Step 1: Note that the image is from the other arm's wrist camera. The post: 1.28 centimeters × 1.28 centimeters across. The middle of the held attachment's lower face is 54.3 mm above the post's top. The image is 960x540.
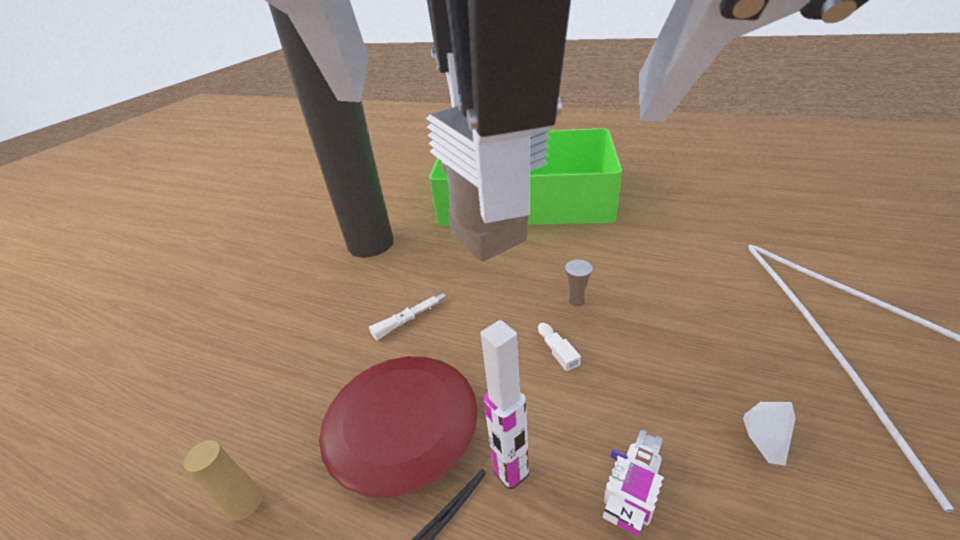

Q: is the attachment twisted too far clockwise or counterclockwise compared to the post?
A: clockwise

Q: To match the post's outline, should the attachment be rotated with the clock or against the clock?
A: against
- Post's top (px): (498, 333)
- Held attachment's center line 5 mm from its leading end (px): (488, 226)

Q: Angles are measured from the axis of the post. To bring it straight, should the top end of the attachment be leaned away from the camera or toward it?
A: Lean it 5.2 degrees away from the camera.

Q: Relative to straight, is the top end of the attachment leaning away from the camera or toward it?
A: It leans 5.2 degrees toward the camera.

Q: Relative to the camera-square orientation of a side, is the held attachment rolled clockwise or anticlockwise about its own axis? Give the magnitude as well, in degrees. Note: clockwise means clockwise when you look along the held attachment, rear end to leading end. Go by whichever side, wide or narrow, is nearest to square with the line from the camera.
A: 35.8 degrees anticlockwise
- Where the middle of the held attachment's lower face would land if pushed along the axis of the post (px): (497, 333)

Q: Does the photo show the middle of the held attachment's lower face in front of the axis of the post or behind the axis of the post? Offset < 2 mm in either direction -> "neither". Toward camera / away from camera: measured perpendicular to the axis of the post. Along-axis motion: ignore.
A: neither
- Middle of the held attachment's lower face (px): (488, 236)

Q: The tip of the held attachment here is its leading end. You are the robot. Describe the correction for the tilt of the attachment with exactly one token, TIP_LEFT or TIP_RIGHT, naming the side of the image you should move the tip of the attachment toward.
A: TIP_RIGHT

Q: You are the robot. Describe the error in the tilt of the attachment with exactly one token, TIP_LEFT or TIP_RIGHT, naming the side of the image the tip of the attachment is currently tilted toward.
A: TIP_LEFT
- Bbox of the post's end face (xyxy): [479, 319, 517, 347]

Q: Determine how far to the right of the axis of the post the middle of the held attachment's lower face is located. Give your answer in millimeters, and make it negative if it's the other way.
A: -0.4

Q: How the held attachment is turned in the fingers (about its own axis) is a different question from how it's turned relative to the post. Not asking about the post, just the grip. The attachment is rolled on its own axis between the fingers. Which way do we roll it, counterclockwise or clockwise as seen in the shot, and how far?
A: Clockwise, 24.0°

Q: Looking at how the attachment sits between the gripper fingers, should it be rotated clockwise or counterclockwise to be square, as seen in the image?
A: Clockwise
